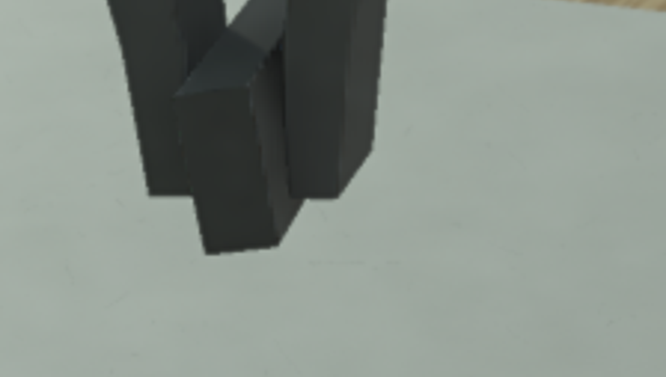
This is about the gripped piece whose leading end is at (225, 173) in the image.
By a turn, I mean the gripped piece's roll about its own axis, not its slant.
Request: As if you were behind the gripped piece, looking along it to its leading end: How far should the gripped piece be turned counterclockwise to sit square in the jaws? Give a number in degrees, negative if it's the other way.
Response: 8
